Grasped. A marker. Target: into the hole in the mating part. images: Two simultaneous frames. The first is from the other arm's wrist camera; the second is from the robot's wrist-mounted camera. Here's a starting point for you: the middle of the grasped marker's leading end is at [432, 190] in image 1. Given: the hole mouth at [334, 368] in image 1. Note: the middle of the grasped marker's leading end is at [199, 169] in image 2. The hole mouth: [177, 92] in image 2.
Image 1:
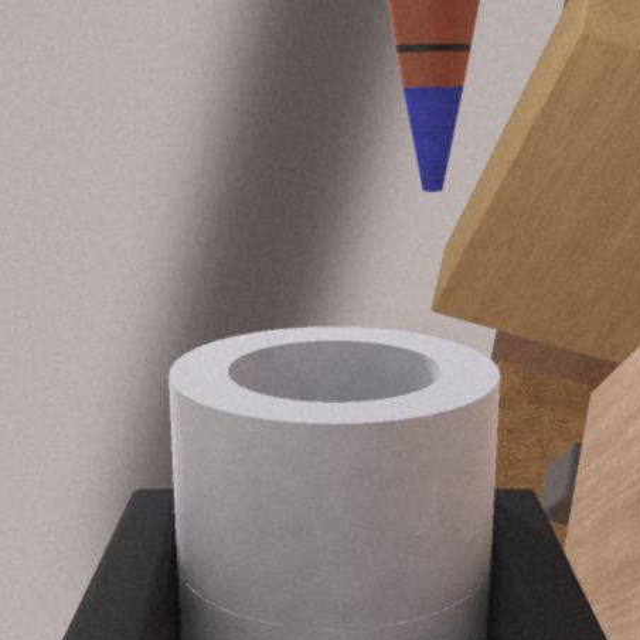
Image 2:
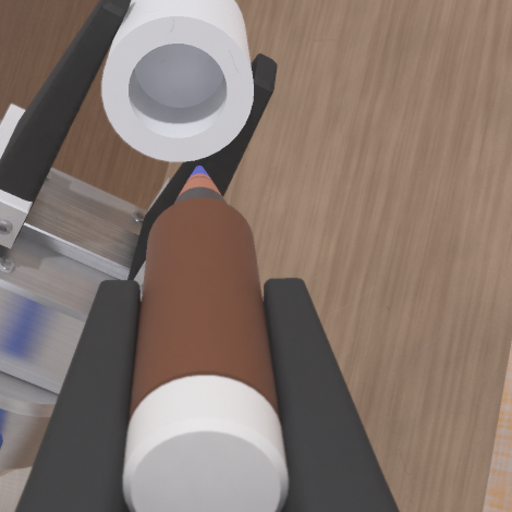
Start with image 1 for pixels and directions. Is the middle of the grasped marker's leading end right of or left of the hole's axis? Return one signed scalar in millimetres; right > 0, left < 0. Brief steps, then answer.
Leading end at [432, 190], hole at [334, 368]
Gap along the axis ≈ 19.9 mm
Pushed straight in, it lands at [426, 389]
Its miss has a component of 92.9 px right
Scale that way ≈ 9.65 px/mm
Offset = 92.9 / 9.65 = 9.6 mm
Answer: 9.6

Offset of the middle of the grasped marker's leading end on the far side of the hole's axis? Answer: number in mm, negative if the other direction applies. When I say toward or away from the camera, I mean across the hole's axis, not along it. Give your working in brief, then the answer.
Image 1: leading end at [432, 190], hole at [334, 368]
Image 2: leading end at [199, 169], hole at [177, 92]
Let g be the gap along the axis, d the offset away from image 1's camera, and s the offset to the right in image 1
s ≈ 9.6 mm
In image 1 it looks 17.0 mm out along the axis: 0.96 g + 0.29 d - 0.01 s = 17.0
In image 2 it looks 16.2 mm out along the axis: 0.33 g - 0.85 d + 0.4 s = 16.2
Solving: g = 19.9 mm, d = -6.8 mm
Answer: -6.8

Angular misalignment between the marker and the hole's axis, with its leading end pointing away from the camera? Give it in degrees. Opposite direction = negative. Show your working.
If it were straight, the marker would be seen about 82° from end-on
It's seen about 85° from end-on
Its rear end leans 85 - 82 = 3° away from the camera, so its leading end points towards the camera
Answer: -3
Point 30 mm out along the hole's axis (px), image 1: [334, 77]
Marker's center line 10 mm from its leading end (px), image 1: [433, 82]
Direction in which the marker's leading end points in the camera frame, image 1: [0.02, 0.96, 0.27]
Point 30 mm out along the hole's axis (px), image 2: [174, 142]
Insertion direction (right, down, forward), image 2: [0.02, -0.47, 0.88]
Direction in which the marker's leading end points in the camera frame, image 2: [0.01, -0.42, 0.91]
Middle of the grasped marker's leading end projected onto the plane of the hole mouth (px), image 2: [199, 134]
